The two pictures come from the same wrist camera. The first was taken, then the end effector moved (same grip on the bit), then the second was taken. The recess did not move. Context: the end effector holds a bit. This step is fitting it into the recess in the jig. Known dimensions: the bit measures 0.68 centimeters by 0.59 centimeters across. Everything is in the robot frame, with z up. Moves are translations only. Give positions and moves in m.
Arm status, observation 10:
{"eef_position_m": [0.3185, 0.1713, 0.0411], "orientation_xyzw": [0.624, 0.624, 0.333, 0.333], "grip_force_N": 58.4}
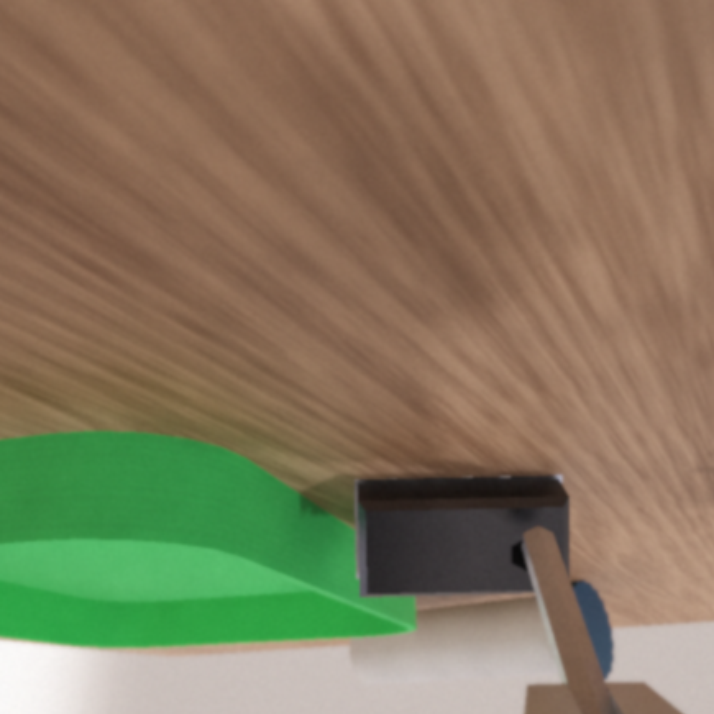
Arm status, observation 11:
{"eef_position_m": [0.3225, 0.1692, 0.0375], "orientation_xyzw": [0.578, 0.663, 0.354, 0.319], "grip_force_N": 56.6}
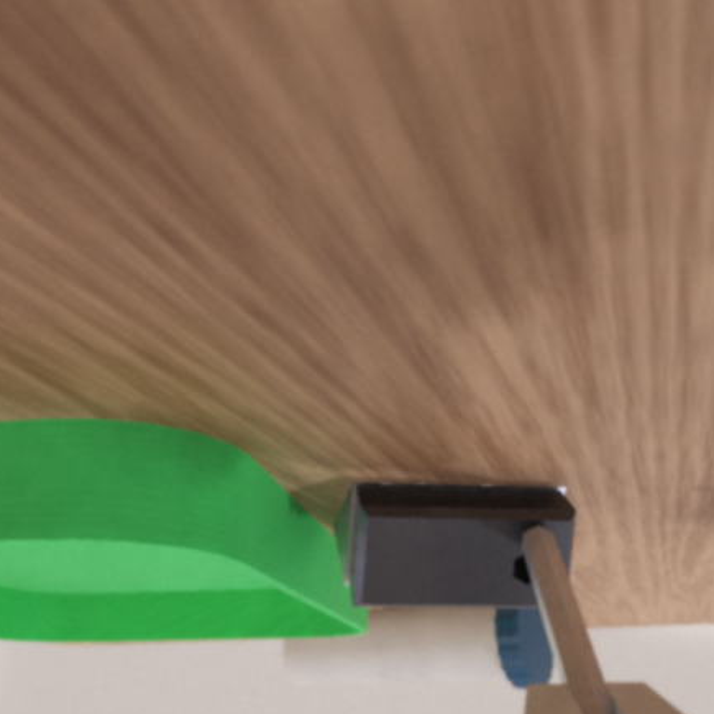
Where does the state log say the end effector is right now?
[0.3225, 0.1692, 0.0375]
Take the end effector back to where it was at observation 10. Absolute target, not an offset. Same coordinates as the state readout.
[0.3185, 0.1713, 0.0411]
